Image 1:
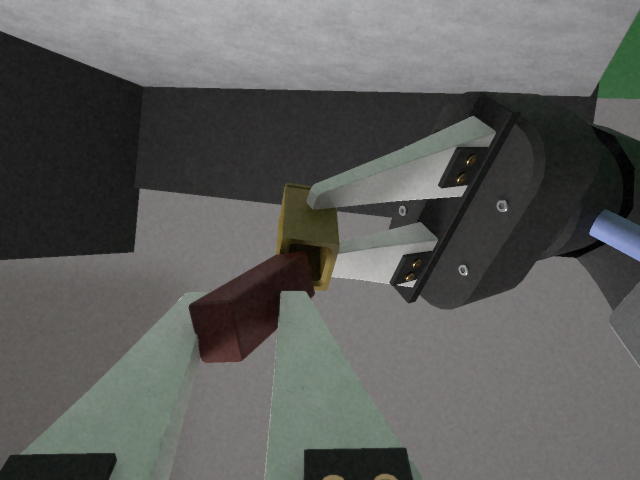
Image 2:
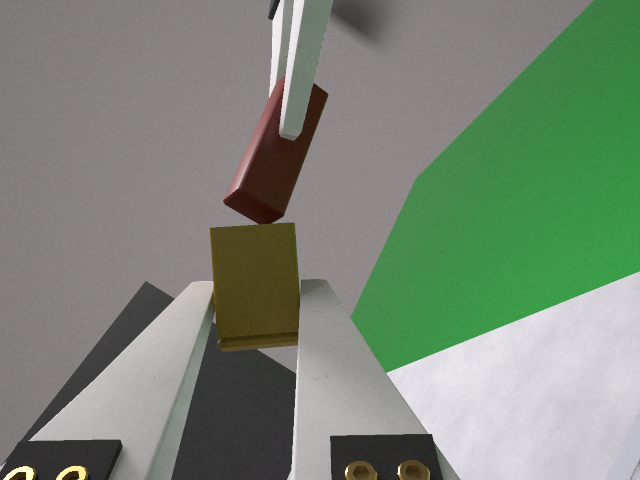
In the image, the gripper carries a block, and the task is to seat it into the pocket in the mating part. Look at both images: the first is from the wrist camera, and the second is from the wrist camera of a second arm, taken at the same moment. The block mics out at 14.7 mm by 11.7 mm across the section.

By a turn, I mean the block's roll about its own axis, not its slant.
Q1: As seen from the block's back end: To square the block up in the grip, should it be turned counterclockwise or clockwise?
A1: clockwise
